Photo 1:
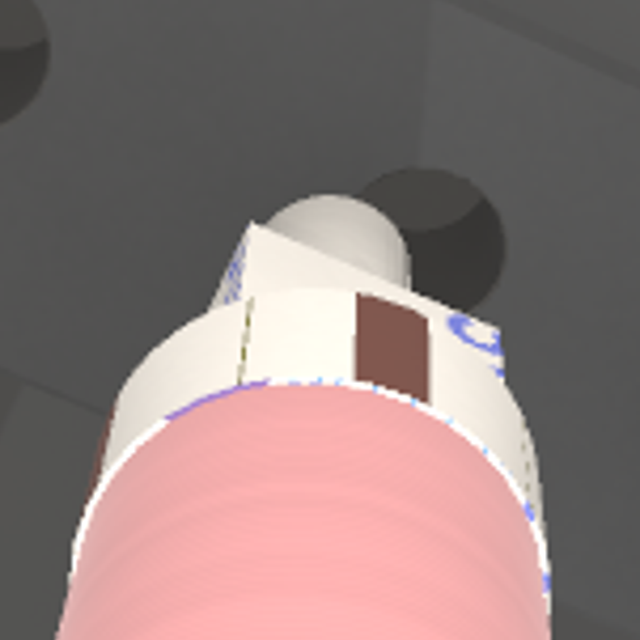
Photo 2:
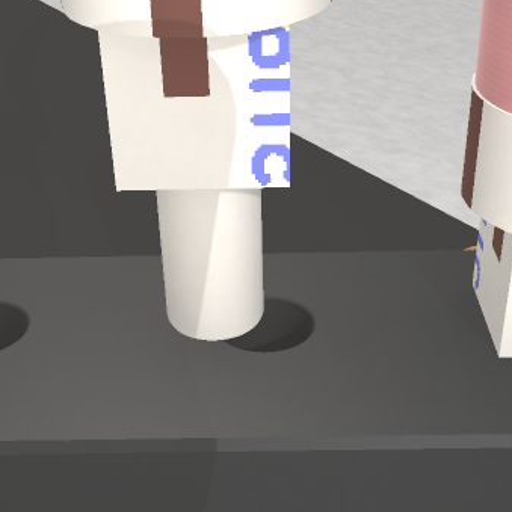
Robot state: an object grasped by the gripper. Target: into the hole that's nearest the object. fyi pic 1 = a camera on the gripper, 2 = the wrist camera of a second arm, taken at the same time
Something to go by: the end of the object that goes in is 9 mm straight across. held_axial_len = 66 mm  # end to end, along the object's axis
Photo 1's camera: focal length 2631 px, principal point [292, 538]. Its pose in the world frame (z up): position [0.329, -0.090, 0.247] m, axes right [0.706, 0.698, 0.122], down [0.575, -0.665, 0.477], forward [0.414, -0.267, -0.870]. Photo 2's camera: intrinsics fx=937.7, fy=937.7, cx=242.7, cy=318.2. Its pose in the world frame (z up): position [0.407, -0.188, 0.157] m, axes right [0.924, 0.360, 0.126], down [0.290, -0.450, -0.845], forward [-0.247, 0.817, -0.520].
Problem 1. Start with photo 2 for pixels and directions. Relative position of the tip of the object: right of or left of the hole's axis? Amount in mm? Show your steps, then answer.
Tip at [215, 314], hole at [265, 322]
Gap along the axis ≈ 2.6 mm
Pushed straight in, it lands at [216, 336]
Its miss has a component of 48.7 px left
Scale that way ≈ 10.42 px/mm
Offset = 48.7 / 10.42 = 4.7 mm
So: left, 4.7 mm

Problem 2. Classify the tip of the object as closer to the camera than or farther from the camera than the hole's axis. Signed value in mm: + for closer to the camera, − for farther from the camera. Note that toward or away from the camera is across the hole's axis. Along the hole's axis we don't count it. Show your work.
Photo 2: tip at [215, 314], hole at [265, 322]
Photo 1: tip at [329, 269], hole at [421, 249]
Let g be the gap along the axis, d the offset away from photo 2's camera, and s the offset to the right in photo 2
s ≈ -4.7 mm
In photo 2 it looks 0.9 mm out along the axis: 0.83 g + 0.56 d + 0.02 s = 0.9
In photo 1 it looks 0.9 mm out along the axis: 0.35 g - 0.85 d + 0.39 s = 0.9
Solving: g = 2.6 mm, d = -2.1 mm
So: +2.1

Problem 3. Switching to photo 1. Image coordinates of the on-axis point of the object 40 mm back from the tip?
[308, 609]

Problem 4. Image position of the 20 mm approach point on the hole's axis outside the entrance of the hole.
[424, 392]

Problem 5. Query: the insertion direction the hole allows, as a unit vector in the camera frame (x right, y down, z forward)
[0.04, -0.45, 0.89]

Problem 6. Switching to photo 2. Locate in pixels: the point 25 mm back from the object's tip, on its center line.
[200, 49]

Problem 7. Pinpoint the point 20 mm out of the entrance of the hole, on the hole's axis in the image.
[261, 127]

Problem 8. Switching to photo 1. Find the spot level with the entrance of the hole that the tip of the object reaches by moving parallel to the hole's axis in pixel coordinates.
[330, 252]

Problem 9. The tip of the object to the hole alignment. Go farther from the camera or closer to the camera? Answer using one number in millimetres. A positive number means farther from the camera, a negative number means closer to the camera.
-0.3

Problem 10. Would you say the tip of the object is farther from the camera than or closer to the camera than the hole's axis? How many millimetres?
farther, 0.3 mm
